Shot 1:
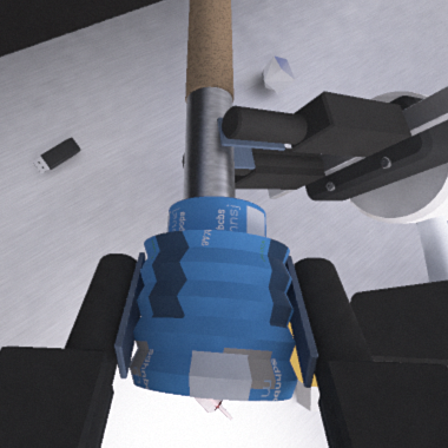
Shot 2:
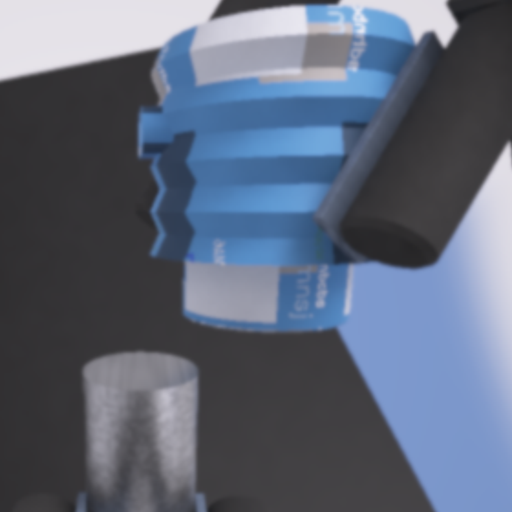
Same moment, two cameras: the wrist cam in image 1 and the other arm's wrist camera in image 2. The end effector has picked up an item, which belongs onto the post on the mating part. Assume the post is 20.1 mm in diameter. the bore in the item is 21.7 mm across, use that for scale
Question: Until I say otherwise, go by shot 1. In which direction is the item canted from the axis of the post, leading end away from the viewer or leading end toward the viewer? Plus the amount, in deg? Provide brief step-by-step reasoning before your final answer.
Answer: If it were straight, the item would be seen about 73° from end-on
It's seen about 71° from end-on
Its tail end leans 73 - 71 = 2° toward the viewer, so its leading end points away from the viewer
Answer: 2 degrees away
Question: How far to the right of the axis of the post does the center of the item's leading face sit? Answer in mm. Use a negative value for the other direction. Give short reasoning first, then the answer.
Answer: Leading end at (216, 213), post at (208, 214)
Gap along the axis ≈ 7.4 mm
Pushed straight on, it lands at (216, 190)
Its miss has a component of 7.7 px to the right
Scale that way ≈ 2.91 px/mm
Offset = 7.7 / 2.91 = 2.6 mm
Answer: +2.6
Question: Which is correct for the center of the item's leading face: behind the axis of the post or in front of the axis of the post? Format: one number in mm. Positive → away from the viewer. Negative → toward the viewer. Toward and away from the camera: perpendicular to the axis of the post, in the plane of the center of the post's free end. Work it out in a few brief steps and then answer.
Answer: Shot 1: leading end at (216, 213), post at (208, 214)
Shot 2: leading end at (262, 314), post at (140, 369)
Let g be the gap along the axis, d the offset away from shot 1's camera, and s the offset to the right in shot 1
s ≈ 2.7 mm
In shot 1 it looks -0.2 mm out along the axis: 0.95 g + 0.3 d = -0.2
In shot 2 it looks 22.8 mm across the axis (right is positive): -0.88 d + 0.48 s = 22.8
Solving: g = 7.5 mm, d = -24.4 mm
Answer: -24.4
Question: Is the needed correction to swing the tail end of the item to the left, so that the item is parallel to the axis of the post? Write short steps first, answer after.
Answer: Leading end at (216, 213)
30 mm back along its center line: (213, 321)
If it were straight, that would be at (217, 321)
The difference has a component of 3.9 px to the left
At about 3.75 px/mm, that's 3.9 / 3.75 = 1.0 mm
Its tail end leans asin(1.0 / 30) = 2° that way, so its leading end points to the right
Answer: no
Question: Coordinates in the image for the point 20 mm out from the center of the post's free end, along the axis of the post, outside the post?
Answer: (208, 269)
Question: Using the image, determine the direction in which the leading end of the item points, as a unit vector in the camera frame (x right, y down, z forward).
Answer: [0.07, -0.89, 0.45]
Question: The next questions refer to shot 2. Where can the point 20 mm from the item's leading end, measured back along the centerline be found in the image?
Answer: (269, 203)
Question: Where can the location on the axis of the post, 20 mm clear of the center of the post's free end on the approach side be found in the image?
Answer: (139, 255)
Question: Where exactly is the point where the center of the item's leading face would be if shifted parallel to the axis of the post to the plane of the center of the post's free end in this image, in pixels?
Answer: (260, 352)
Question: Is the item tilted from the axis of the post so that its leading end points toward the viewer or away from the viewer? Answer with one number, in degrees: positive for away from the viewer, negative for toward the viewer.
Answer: -3
